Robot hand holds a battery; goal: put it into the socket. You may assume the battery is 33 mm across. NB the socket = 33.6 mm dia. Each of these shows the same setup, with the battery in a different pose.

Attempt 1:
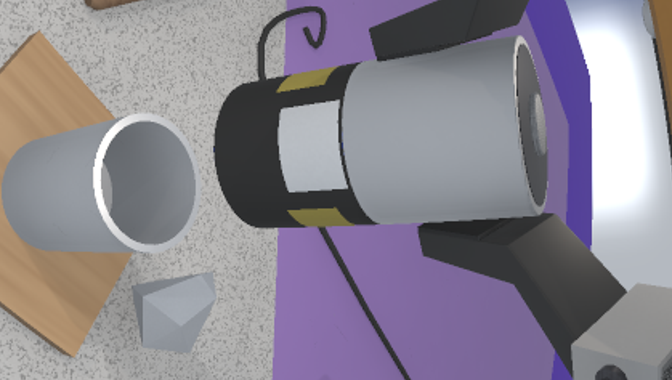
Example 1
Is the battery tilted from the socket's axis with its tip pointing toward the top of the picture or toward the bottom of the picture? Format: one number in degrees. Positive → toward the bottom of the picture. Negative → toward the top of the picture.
-2

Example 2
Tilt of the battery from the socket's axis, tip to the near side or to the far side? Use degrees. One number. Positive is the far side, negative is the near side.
-4
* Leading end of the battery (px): (258, 154)

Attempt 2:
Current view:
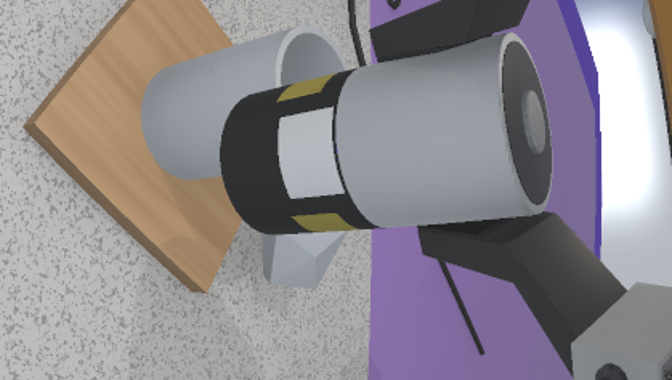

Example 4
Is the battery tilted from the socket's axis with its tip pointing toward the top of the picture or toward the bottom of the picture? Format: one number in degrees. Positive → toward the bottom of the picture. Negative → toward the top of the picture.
0

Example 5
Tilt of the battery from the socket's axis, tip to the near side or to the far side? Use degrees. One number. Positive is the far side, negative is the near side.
+1
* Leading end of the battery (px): (269, 163)

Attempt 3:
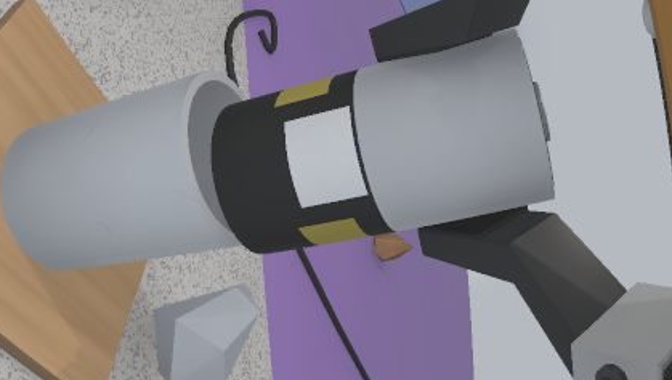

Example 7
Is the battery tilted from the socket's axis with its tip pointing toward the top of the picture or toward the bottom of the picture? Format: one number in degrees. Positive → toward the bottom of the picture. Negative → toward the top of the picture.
0

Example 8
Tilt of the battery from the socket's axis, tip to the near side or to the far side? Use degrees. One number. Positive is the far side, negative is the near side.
0
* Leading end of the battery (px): (249, 178)

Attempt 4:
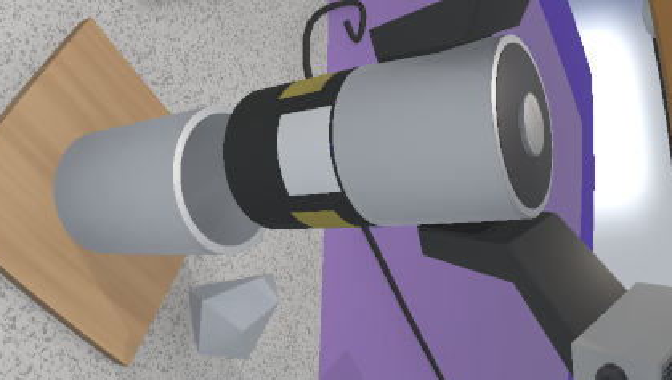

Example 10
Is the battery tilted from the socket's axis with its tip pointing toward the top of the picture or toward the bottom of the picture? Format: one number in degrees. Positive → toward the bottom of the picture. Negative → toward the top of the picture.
0

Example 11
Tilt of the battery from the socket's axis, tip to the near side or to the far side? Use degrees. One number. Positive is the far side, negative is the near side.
+4
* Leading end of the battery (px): (273, 158)

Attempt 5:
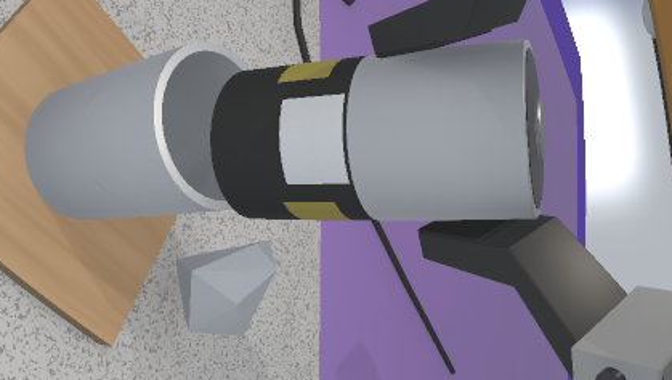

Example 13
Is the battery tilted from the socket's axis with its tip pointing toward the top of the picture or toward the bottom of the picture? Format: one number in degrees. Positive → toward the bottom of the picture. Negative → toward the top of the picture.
-6

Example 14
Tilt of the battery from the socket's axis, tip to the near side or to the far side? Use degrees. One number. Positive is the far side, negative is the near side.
-7
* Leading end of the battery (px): (252, 144)

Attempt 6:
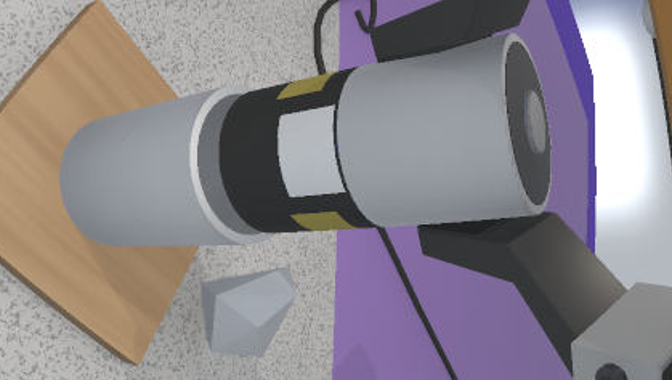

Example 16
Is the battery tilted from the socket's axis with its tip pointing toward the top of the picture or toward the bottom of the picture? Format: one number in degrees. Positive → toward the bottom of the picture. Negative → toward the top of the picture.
0

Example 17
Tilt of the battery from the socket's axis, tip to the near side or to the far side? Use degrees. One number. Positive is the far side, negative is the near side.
0
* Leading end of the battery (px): (266, 161)

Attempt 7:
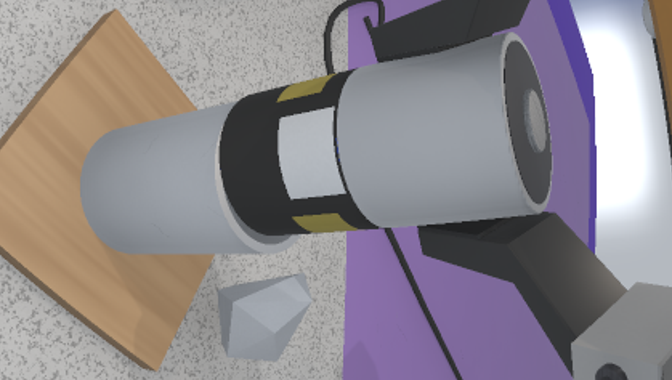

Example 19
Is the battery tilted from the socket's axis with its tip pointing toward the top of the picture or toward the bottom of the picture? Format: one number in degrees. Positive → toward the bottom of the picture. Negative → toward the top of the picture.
+1

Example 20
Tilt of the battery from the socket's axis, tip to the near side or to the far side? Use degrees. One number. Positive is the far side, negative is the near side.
0
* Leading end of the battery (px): (267, 164)
